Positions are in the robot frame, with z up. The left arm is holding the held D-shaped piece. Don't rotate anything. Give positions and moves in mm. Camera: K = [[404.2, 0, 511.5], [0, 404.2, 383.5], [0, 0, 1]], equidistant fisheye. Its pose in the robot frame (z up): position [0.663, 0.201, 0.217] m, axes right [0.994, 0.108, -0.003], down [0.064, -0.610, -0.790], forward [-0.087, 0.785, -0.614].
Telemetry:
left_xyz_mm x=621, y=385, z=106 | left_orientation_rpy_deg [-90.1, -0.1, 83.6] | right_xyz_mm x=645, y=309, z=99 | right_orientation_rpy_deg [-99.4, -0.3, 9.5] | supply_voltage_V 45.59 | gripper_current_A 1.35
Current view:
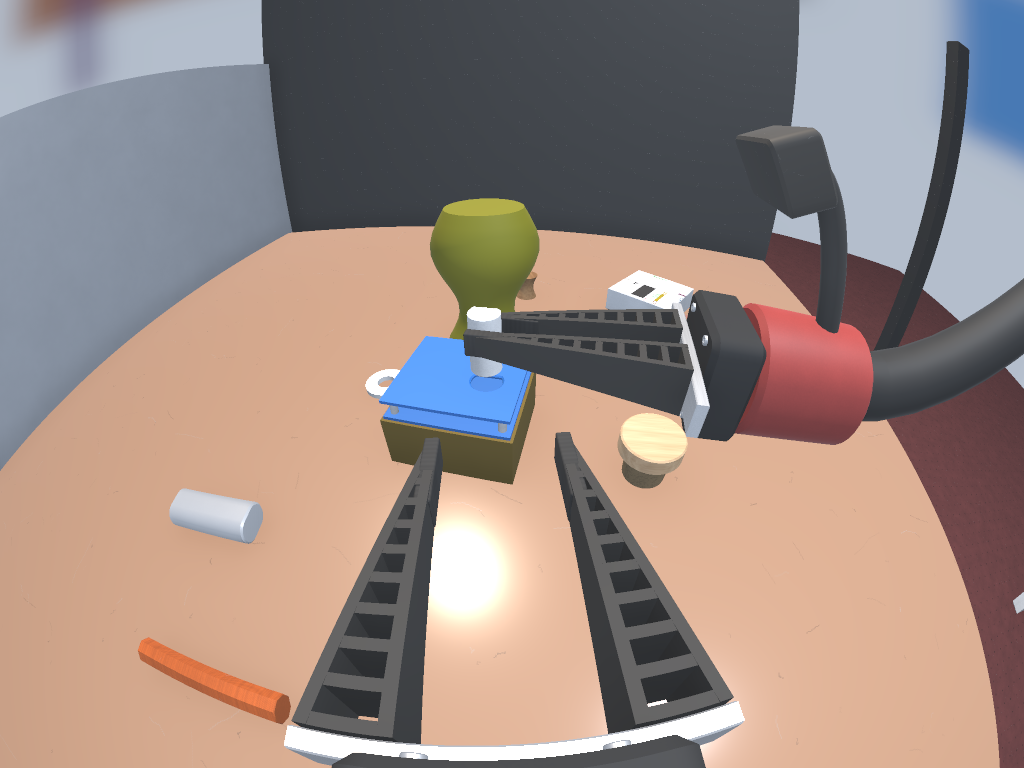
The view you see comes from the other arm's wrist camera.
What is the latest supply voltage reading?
45.59 V
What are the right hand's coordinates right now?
x=645, y=309, z=99
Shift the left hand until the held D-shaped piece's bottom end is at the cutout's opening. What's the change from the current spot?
x=0, y=0, z=-9
